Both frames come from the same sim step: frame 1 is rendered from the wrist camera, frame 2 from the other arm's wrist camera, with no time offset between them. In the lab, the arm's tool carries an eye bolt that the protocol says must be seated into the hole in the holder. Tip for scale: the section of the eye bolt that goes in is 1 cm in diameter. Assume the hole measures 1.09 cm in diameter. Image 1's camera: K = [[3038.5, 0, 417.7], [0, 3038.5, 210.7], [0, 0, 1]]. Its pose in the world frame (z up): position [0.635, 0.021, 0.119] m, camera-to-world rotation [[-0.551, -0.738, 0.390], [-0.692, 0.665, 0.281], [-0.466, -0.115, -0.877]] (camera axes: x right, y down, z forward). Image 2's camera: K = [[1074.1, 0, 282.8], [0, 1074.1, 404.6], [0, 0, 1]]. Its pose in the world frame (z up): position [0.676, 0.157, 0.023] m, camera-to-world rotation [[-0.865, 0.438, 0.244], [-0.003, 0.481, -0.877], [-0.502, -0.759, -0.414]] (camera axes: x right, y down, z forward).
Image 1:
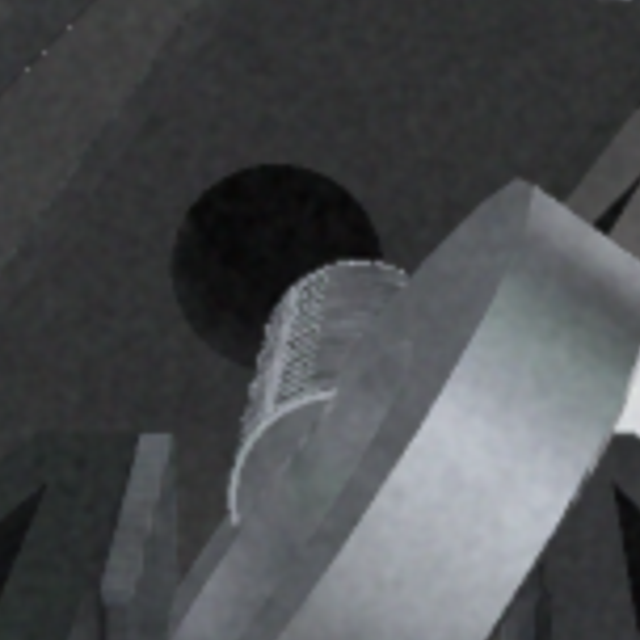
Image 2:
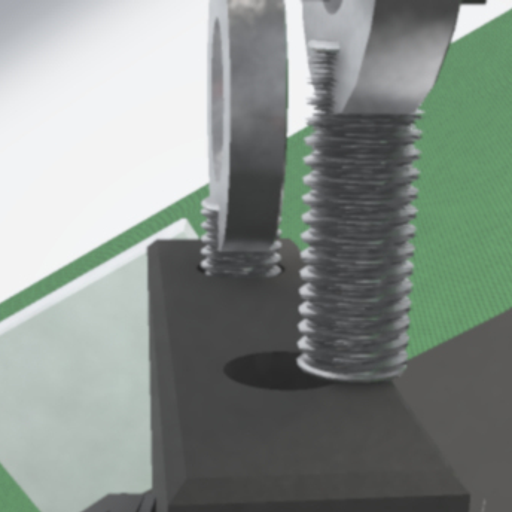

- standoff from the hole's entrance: 0.4 mm
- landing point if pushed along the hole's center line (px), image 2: (351, 371)
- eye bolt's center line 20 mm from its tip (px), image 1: (348, 454)
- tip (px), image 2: (352, 367)
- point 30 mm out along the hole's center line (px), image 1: (237, 417)
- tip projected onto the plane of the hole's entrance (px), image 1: (360, 349)
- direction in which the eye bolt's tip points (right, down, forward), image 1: [0.01, -0.19, 0.98]
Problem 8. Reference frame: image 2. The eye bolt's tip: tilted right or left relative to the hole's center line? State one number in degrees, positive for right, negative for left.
0
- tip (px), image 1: (360, 350)
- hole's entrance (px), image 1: (277, 268)
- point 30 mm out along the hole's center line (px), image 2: (293, 10)
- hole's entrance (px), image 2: (284, 369)
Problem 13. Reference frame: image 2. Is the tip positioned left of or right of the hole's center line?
right
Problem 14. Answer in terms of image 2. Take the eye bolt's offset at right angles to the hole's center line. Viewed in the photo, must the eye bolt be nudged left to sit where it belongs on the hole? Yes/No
Yes
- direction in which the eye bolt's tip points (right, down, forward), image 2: [-0.02, 0.94, 0.35]
